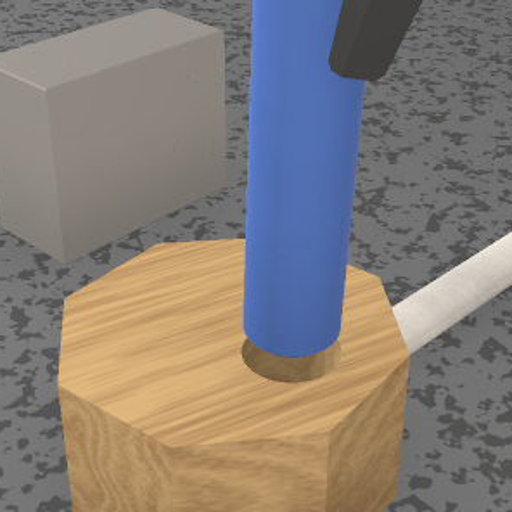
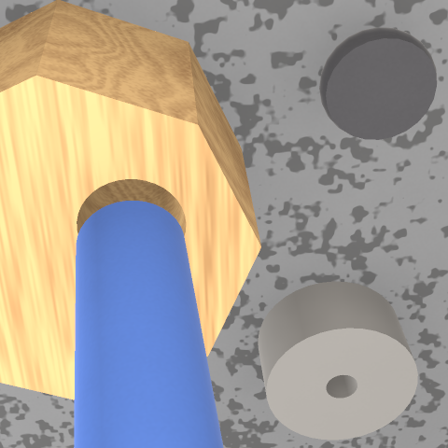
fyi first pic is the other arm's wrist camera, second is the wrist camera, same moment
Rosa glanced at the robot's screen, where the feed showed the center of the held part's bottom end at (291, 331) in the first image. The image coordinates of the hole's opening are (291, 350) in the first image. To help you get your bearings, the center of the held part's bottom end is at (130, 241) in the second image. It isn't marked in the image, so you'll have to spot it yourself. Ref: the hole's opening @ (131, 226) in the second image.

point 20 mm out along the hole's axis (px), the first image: (293, 276)
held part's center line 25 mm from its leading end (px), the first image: (297, 238)
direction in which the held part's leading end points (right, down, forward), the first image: [-0.08, 0.83, 0.55]
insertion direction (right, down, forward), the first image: [-0.04, 0.87, 0.50]
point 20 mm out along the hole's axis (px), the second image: (129, 285)
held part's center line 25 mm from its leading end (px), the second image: (137, 321)
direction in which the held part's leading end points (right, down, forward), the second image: [-0.09, -0.52, 0.85]
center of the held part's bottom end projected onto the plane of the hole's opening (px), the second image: (130, 226)
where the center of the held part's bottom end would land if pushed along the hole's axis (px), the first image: (291, 350)
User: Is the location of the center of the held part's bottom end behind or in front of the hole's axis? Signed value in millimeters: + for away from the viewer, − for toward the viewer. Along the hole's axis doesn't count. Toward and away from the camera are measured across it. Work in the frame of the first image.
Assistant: 0.1
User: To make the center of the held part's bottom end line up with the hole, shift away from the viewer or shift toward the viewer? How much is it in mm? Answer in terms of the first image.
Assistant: 0.1 mm toward
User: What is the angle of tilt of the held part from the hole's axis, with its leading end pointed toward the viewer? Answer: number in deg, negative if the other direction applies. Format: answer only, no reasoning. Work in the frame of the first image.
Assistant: -3
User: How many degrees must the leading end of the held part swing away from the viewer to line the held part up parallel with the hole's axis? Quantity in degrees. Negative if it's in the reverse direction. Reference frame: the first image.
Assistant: -3
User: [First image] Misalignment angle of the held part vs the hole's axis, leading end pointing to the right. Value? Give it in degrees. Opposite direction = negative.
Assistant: -2
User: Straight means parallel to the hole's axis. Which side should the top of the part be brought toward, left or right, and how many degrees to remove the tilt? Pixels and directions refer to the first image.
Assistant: Left, 2°
